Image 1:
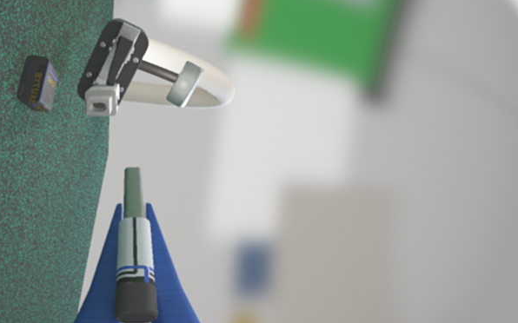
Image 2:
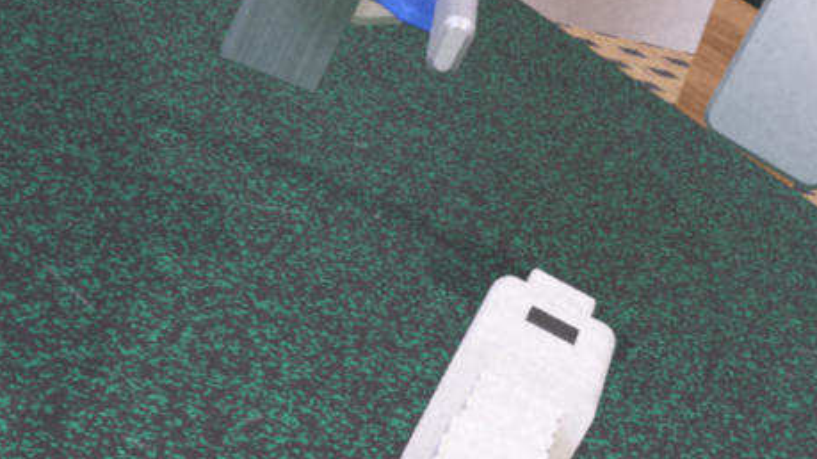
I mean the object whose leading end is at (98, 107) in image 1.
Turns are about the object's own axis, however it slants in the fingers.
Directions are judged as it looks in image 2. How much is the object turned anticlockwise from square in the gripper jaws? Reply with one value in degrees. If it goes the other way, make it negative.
-27

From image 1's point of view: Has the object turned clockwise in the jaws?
no
